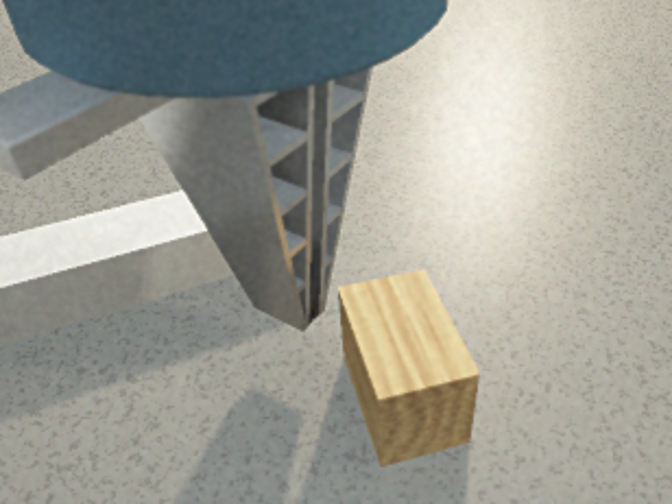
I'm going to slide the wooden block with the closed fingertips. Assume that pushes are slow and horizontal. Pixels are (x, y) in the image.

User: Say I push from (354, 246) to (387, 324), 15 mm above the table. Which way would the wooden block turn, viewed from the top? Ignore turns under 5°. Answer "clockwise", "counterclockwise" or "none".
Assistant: none
